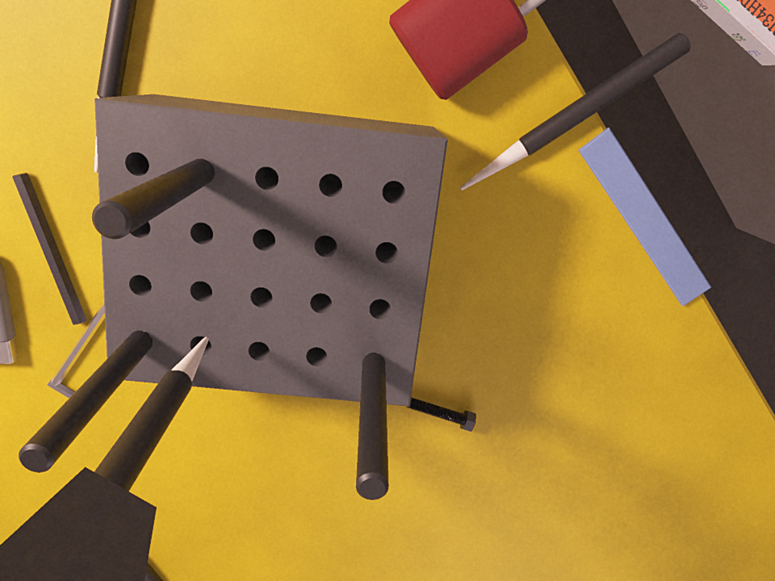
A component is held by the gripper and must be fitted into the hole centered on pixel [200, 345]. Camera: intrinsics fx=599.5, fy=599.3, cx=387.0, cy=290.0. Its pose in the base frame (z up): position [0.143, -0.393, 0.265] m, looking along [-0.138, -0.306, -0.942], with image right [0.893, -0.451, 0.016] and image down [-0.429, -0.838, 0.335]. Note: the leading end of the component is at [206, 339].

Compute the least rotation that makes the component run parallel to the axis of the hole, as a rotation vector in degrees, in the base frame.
[0, 0, 0]
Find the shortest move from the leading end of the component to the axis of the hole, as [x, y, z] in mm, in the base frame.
[-10.9, -5.4, 0.0]
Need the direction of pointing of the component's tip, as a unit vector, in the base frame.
[0.00, 0.00, -1.00]
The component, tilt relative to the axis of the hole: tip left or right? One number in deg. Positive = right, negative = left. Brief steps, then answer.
Tip at [206, 339]
50 mm back along its center line: [156, 414]
If it were straight, that would be at [157, 414]
The difference has a component of 0.9 px left
At about 3.7 px/mm, that's 0.9 / 3.7 = 0.2 mm
Its tail end leans asin(0.2 / 50) = 0° that way
Answer: 0
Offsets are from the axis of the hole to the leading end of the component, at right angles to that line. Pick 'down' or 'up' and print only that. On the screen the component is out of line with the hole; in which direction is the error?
up
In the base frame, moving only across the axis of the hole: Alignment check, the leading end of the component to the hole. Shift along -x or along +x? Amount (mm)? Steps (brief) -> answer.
Move right ≈ -7.3 mm, along [0.89, -0.45, 0.00]
Move toward the bottom of the picture ≈ 9.7 mm, along [-0.45, -0.89, 0.00]
x: -7.3 × 0.89 + 9.7 × -0.45 = -10.9 mm
Answer: 10.9 mm -x
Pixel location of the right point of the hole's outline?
[211, 345]
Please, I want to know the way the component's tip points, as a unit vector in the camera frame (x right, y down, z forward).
[-0.01, -0.34, 0.94]
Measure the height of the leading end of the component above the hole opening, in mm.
15.6
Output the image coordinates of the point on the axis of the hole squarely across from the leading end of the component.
[188, 364]
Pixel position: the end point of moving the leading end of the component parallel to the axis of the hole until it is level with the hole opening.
[217, 321]
